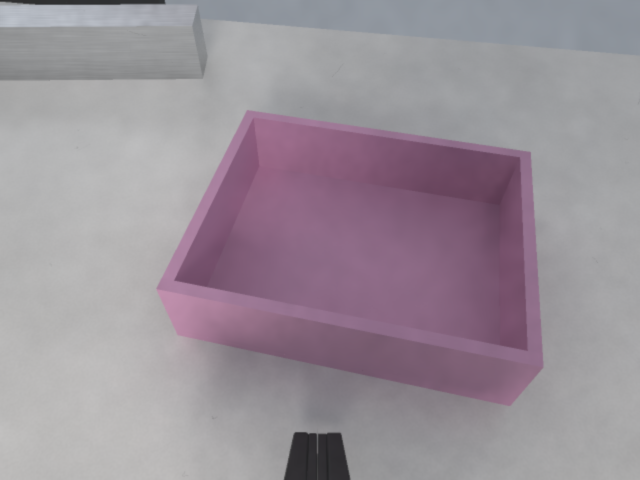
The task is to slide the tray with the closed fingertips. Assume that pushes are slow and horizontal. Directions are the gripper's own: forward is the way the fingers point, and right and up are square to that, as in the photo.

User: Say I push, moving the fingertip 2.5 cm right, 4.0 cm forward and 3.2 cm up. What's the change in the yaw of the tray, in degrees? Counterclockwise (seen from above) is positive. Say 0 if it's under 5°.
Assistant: 16

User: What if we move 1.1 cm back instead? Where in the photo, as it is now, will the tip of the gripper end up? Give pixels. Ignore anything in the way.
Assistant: (317, 475)
